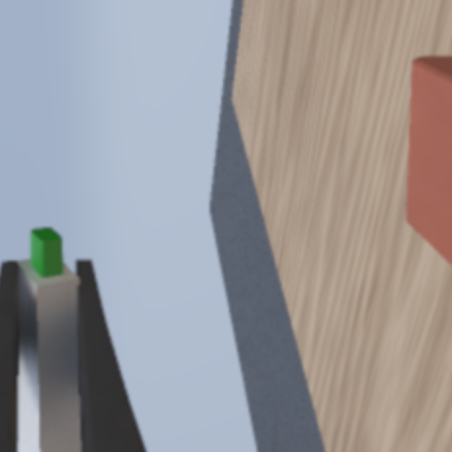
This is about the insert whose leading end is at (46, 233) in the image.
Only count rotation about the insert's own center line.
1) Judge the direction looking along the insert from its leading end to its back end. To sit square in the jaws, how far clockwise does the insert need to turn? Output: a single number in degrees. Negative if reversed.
21

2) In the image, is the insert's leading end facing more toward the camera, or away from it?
toward

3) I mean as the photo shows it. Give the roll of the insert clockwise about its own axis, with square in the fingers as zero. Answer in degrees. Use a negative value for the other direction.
-21
